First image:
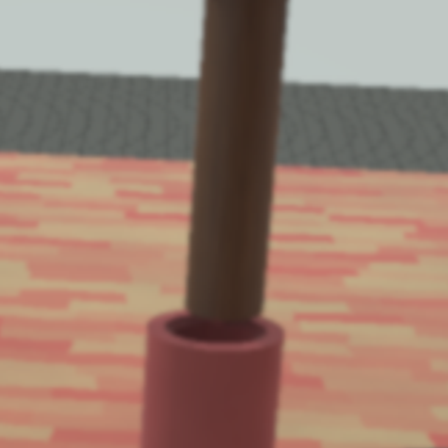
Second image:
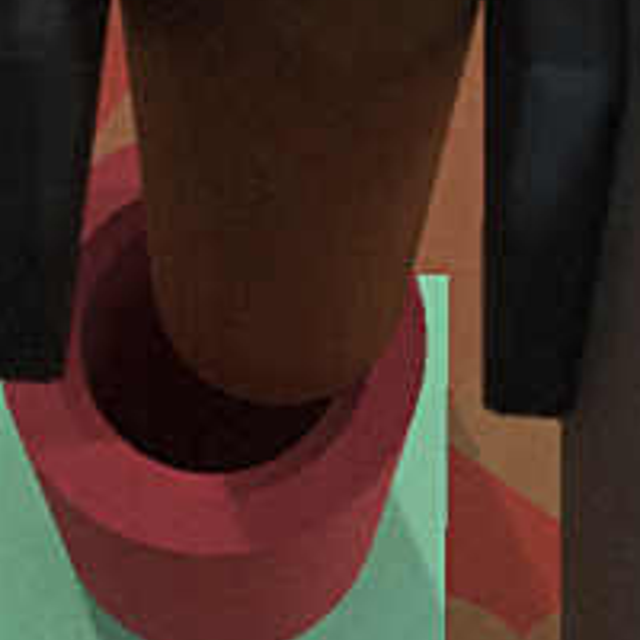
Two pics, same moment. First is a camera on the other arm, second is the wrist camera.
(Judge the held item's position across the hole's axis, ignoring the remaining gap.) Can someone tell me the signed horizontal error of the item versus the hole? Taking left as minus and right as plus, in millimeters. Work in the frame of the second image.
+2.9 mm

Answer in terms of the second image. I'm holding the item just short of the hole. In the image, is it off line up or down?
up
